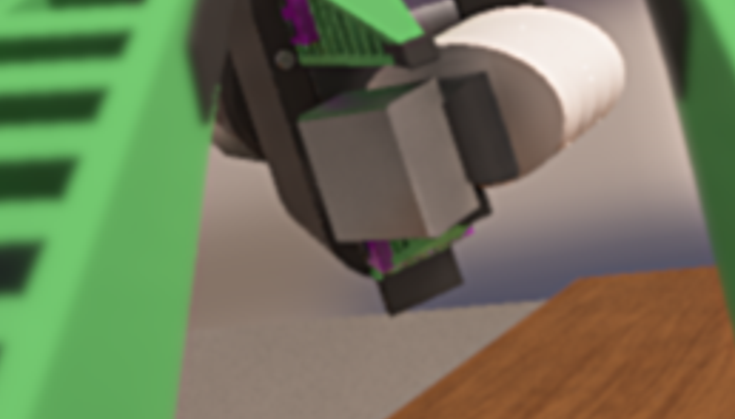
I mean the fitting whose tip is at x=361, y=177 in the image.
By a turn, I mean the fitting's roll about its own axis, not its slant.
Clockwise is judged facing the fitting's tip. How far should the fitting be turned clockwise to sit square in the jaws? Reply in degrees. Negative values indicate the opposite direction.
0
